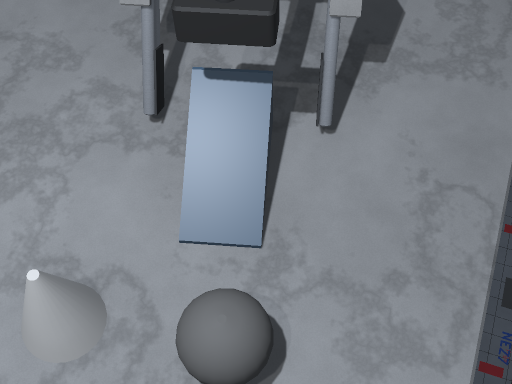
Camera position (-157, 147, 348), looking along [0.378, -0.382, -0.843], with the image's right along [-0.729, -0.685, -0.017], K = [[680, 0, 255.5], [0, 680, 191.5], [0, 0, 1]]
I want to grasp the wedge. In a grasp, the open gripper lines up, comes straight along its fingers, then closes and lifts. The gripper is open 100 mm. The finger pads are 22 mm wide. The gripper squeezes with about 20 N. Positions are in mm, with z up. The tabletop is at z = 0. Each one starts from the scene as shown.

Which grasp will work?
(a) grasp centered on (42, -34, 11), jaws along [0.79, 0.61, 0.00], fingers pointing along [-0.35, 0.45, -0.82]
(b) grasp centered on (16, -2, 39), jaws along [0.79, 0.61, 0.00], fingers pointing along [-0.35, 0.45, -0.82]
(a)

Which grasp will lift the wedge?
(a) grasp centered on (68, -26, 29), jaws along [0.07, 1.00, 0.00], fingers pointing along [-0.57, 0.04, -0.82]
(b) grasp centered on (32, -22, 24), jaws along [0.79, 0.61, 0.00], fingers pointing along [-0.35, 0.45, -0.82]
(b)

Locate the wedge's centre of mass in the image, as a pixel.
(229, 145)

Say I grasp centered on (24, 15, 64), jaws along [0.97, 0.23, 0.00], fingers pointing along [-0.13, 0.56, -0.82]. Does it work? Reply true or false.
false

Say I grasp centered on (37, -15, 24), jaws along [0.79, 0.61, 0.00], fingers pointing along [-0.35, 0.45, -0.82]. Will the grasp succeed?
Yes.

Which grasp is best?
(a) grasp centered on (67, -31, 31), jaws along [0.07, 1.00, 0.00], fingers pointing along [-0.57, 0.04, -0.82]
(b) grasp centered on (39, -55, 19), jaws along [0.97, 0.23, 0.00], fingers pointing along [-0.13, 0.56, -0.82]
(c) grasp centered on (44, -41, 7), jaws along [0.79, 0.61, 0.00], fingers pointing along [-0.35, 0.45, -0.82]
(c)
